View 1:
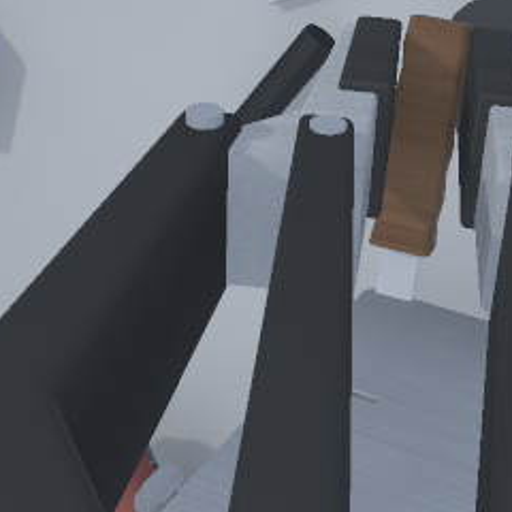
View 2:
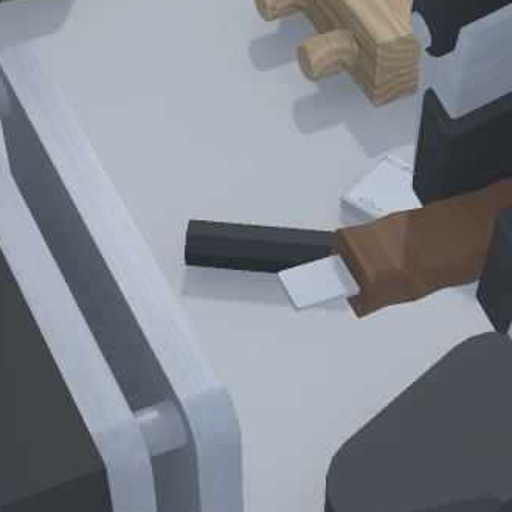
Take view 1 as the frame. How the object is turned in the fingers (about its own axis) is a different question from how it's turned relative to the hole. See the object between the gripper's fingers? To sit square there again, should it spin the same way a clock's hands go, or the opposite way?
It should spin the opposite way to a clock's hands, by 11.6°.

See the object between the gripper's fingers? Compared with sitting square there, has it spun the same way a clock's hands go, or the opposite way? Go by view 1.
It has spun the same way as a clock's hands, by 11.6°.

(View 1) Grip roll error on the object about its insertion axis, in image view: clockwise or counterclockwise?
clockwise

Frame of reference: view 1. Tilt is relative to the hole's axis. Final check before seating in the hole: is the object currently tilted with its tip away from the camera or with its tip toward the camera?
It is tilted with its tip 5.3° toward the camera.

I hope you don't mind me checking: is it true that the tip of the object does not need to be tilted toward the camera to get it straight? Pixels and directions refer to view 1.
Yes

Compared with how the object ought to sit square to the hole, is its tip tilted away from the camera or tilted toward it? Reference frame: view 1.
Toward it

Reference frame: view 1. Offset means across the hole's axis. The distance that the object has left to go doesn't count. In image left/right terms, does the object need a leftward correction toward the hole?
Yes

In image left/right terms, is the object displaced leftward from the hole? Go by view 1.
No

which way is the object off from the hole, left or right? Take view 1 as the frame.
right

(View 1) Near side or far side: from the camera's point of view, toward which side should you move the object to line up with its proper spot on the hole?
Far side

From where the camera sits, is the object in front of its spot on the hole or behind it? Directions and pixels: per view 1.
in front
